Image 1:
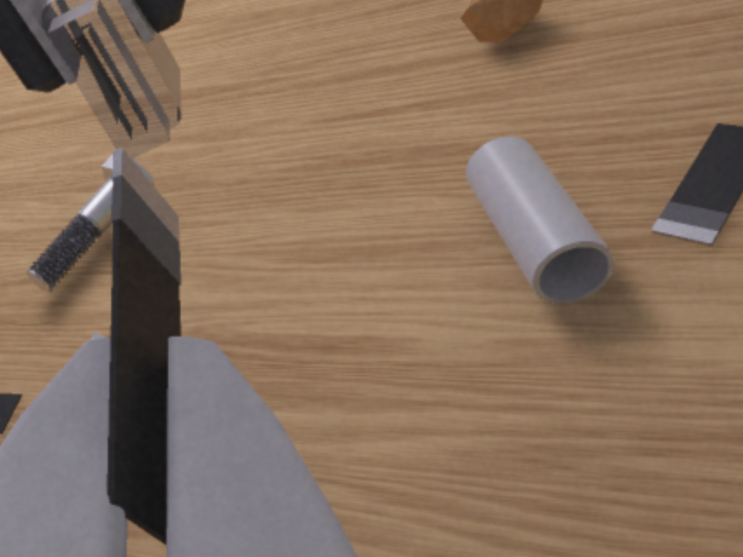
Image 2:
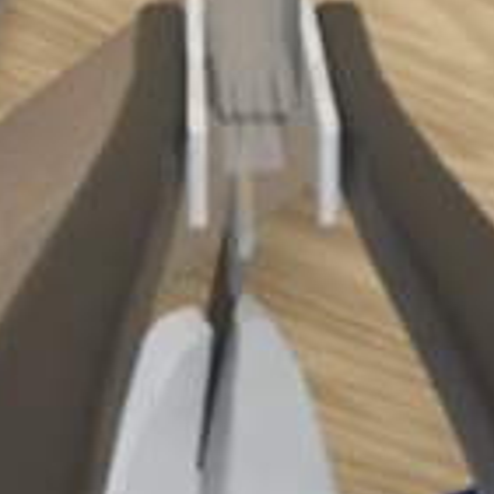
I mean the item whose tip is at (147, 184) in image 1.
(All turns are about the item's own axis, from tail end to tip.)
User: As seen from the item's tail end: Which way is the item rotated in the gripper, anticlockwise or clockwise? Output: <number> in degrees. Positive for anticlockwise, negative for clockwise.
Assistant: 27
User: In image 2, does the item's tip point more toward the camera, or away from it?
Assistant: Toward
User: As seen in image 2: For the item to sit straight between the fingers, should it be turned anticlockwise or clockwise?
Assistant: Anticlockwise
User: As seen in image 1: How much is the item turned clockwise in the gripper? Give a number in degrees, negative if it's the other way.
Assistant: -27
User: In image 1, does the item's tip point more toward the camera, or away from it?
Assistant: Away
